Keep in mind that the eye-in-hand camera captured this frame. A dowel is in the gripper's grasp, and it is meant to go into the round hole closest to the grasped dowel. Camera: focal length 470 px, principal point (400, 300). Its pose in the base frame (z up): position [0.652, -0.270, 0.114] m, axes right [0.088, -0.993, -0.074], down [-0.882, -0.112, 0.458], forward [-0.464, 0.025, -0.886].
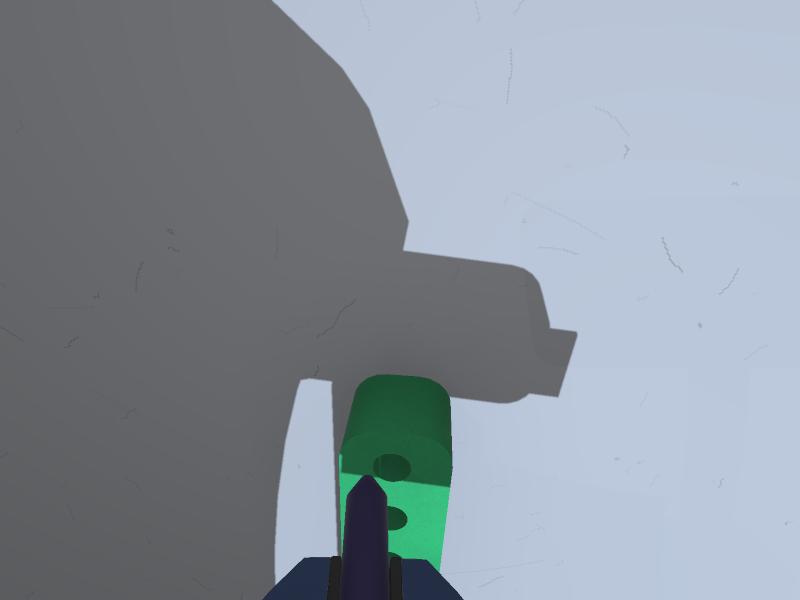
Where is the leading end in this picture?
(367, 480)

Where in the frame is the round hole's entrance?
(391, 468)

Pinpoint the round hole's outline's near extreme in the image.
(394, 454)

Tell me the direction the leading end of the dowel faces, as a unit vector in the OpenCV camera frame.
[-0.04, -0.45, 0.89]

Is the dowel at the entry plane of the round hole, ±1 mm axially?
No

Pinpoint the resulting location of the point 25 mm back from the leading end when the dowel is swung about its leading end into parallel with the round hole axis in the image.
(350, 578)

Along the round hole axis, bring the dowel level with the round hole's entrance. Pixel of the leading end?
(371, 458)

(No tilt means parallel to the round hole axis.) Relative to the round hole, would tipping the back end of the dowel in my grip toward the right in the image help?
No

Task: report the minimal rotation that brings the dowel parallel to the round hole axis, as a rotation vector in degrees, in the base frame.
[-7, -1, 0]

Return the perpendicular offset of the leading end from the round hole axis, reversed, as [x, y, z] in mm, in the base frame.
[-2.4, -5.7, 0.0]

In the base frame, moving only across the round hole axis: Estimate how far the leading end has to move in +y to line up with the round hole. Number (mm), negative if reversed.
-5.7

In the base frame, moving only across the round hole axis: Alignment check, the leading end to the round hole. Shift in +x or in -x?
-x

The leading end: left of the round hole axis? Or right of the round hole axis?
Left

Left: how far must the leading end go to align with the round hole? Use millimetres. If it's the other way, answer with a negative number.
-5.8

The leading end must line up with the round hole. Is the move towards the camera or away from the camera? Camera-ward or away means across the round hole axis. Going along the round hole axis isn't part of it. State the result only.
Away

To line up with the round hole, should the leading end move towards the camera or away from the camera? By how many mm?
Away, 2.2 mm

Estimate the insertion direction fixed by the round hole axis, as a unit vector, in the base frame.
[0.00, 0.00, -1.00]
